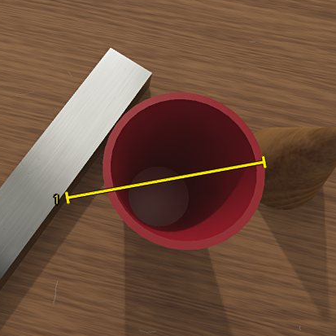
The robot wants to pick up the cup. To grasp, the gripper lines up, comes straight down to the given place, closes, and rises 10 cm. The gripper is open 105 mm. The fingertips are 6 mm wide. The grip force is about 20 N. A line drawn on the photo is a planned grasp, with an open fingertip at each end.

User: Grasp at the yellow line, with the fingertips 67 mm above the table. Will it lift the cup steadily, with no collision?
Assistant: Yes.
